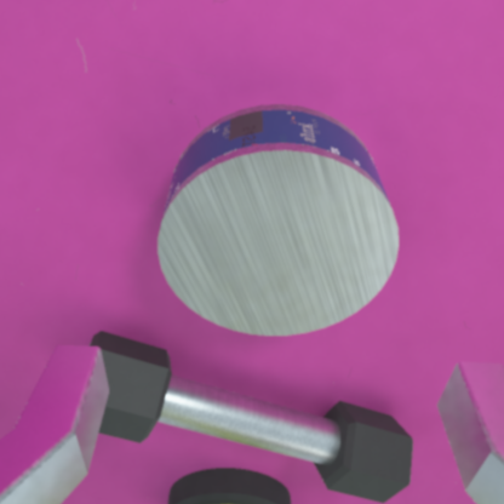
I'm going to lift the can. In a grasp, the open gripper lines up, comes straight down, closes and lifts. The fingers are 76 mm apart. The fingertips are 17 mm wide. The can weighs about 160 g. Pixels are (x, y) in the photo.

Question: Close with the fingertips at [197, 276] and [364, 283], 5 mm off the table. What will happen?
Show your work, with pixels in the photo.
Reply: Way in: clear.
The fingers overlap it by 30 mm from their tips.
They meet a corner or a slope.
That's too steep for friction to hold.
Answer: It slips out as the fingers close.
